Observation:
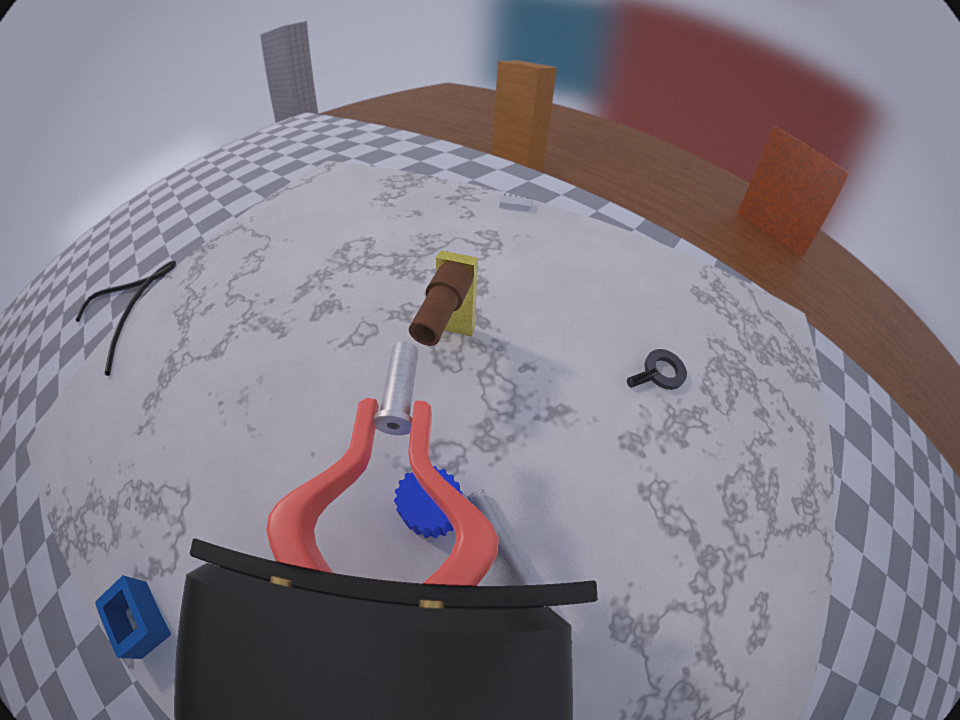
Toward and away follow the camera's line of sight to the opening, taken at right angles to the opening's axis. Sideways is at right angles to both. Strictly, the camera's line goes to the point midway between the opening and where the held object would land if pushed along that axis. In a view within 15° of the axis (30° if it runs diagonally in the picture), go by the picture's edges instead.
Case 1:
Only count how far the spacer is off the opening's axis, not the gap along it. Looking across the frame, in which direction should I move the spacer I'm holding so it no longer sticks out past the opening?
To the right.
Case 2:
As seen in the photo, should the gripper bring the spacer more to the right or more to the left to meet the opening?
It should bring it more to the right.
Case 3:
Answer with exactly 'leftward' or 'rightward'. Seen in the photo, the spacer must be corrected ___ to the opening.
rightward
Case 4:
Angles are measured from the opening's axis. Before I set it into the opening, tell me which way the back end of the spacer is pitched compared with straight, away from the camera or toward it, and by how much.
Toward the camera by 7°
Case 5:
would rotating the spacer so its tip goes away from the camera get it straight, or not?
no
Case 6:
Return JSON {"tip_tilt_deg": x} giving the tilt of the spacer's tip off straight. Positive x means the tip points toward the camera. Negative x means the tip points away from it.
{"tip_tilt_deg": -7}
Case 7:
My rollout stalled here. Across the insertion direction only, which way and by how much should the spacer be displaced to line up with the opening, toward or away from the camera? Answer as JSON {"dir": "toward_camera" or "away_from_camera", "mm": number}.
{"dir": "away_from_camera", "mm": 8.3}
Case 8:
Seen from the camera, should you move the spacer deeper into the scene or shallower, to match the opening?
Deeper
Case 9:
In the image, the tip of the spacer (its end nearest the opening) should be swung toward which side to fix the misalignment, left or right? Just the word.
right
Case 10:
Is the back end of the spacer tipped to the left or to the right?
right
